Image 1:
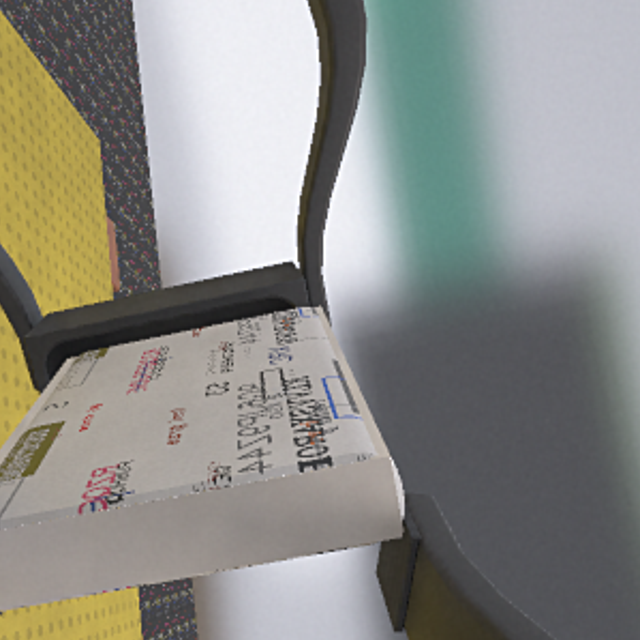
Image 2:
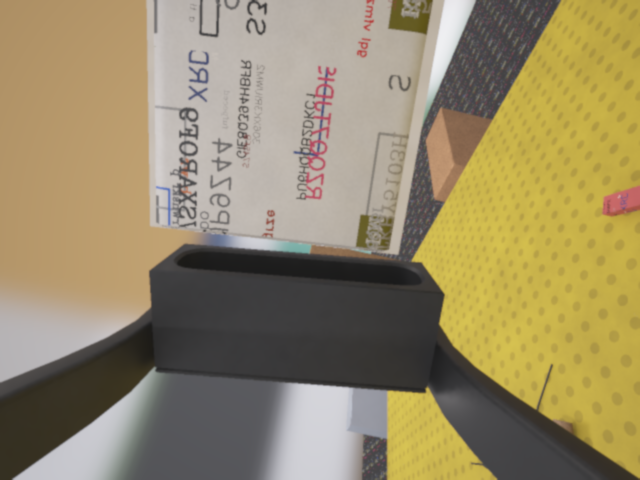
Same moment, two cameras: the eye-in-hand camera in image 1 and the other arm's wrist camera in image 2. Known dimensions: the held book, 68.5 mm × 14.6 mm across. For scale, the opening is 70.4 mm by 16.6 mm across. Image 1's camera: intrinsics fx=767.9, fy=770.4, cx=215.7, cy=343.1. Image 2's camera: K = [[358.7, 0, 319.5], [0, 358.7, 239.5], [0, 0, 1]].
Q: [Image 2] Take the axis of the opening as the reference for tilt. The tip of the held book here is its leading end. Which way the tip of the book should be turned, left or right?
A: It should be turned to the right.
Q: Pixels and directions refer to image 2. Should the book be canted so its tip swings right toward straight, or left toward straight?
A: Right
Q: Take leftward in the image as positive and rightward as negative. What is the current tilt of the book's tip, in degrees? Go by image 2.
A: 2°
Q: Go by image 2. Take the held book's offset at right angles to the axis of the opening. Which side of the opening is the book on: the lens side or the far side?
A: the far side
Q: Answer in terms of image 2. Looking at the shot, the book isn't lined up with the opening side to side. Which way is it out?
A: Left
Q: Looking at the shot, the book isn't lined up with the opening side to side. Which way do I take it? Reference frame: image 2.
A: Right
